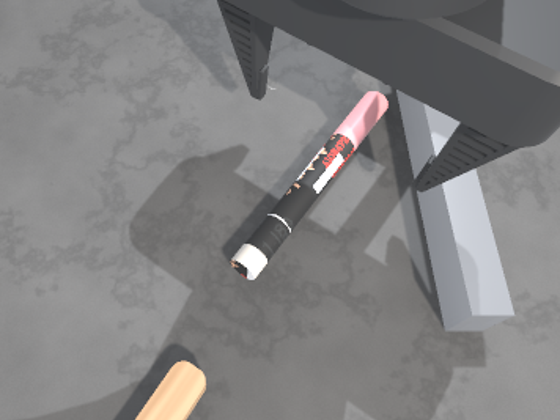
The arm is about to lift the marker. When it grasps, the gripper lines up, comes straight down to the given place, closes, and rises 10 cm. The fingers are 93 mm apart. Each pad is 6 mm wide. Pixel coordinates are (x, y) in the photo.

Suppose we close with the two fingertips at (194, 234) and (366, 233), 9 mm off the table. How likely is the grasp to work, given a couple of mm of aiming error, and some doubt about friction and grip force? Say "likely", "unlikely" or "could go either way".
could go either way
